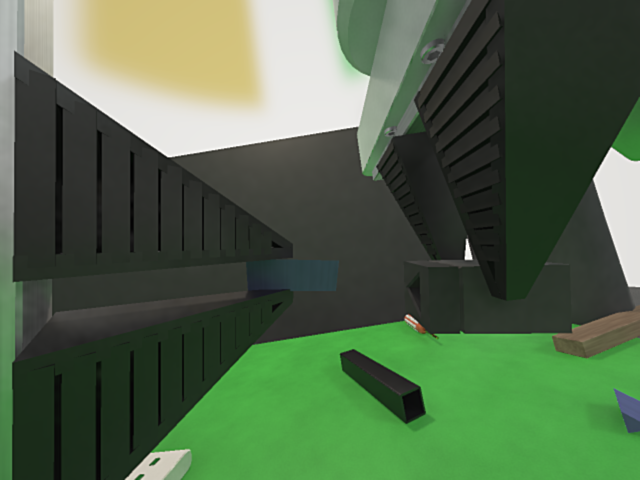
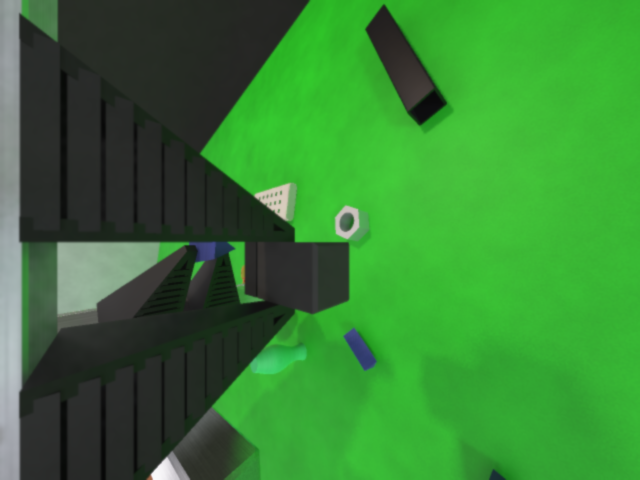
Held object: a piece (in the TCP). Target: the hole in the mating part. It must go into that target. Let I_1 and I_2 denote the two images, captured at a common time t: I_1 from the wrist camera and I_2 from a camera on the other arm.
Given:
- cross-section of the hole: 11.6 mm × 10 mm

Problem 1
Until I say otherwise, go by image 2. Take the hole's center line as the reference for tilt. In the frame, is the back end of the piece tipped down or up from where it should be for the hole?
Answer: down
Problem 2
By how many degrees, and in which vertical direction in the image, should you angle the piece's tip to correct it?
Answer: 8.5° down
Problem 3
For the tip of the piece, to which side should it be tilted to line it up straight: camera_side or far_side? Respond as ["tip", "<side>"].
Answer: ["tip", "camera_side"]
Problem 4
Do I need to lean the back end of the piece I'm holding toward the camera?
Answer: No.
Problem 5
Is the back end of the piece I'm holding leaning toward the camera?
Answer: Yes.
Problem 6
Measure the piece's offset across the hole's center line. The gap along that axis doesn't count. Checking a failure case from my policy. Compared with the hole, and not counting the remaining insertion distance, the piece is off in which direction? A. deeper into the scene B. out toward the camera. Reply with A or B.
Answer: B
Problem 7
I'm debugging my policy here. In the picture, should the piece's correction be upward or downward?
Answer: Downward
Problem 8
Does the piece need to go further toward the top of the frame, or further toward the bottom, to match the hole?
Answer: Further toward the bottom
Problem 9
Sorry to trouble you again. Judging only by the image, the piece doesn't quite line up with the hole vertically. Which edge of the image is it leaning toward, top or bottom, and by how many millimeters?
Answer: Top, 6.4 mm
